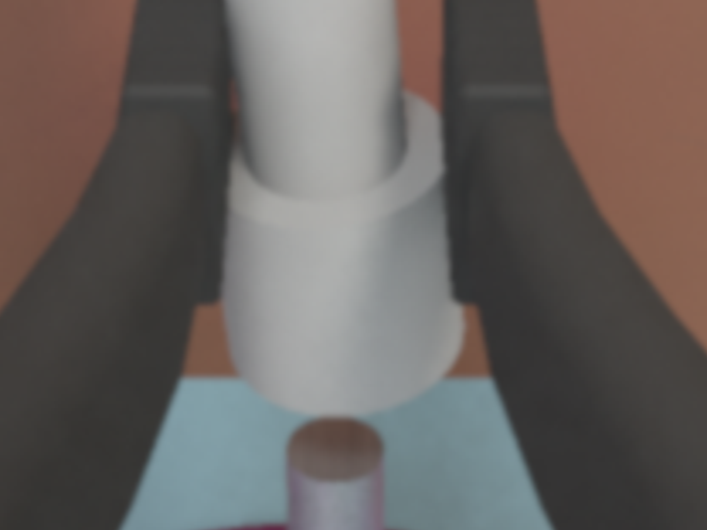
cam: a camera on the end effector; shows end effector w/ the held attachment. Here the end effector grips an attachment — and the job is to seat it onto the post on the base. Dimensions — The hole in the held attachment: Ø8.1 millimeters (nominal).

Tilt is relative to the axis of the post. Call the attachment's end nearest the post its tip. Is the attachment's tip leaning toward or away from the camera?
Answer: It's leaning away from the camera.

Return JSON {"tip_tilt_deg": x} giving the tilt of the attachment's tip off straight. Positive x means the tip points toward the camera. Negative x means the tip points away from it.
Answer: {"tip_tilt_deg": -3}

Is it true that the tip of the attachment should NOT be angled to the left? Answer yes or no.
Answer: no

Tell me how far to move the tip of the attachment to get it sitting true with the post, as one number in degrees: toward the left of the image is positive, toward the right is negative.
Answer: 5°

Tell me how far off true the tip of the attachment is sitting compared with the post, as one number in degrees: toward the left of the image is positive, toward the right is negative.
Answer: -5°

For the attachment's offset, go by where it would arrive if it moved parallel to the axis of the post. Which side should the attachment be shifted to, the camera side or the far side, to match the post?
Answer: The camera side, 2.1 mm.

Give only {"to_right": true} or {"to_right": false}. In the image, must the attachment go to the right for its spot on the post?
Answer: {"to_right": false}

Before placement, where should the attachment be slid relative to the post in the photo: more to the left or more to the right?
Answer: It should be slid more to the left.
